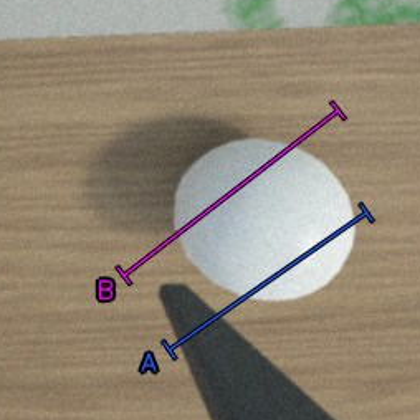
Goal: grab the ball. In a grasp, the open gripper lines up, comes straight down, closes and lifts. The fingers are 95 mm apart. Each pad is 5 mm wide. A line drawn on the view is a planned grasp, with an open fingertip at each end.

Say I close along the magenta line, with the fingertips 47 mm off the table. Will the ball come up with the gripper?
No
